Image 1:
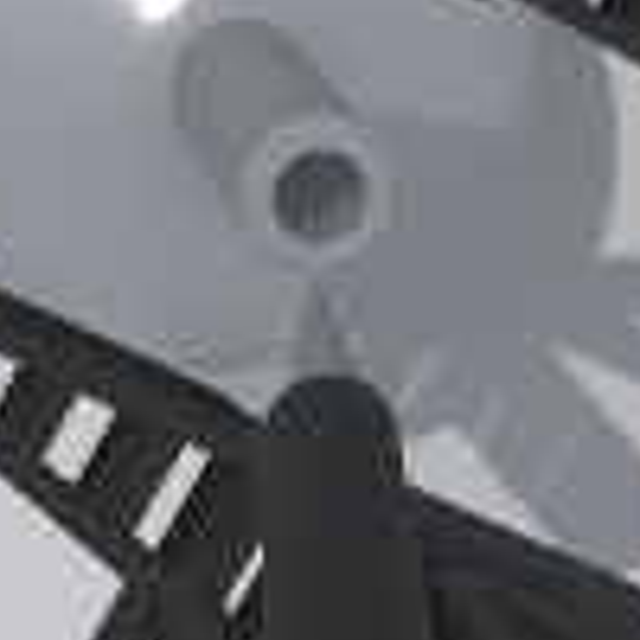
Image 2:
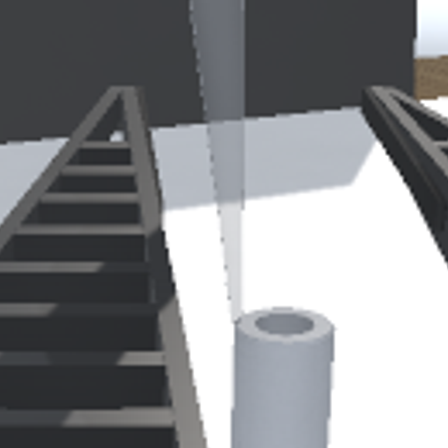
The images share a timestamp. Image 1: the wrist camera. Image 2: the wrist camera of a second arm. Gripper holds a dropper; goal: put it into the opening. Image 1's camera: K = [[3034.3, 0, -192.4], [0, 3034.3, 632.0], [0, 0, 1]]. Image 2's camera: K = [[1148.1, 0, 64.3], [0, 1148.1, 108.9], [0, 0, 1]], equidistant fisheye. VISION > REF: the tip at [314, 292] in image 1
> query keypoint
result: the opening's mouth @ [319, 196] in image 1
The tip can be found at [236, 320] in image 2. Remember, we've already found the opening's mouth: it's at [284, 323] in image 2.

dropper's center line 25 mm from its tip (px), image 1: [323, 381]
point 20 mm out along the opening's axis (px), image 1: [372, 265]
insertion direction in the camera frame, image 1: [-0.02, -0.37, 0.93]
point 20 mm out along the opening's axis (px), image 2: [289, 158]
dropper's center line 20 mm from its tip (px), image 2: [226, 146]
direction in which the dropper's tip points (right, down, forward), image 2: [0.07, 1.00, 0.04]
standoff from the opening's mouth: 1.8 mm
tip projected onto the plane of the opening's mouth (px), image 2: [236, 335]
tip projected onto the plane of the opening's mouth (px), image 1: [310, 285]
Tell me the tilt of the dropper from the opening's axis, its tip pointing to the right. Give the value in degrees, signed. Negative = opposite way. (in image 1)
9
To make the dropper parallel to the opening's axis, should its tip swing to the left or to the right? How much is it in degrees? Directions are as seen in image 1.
9° left
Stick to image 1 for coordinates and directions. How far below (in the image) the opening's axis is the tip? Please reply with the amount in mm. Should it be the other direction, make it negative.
6.9
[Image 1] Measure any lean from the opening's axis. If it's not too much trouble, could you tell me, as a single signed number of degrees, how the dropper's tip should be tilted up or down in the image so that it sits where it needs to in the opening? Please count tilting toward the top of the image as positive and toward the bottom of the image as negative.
+2°
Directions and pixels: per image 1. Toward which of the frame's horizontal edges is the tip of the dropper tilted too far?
Toward the bottom edge
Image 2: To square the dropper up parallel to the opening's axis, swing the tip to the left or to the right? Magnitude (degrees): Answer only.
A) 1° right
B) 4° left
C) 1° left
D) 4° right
B
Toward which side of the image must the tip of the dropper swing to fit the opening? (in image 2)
Left
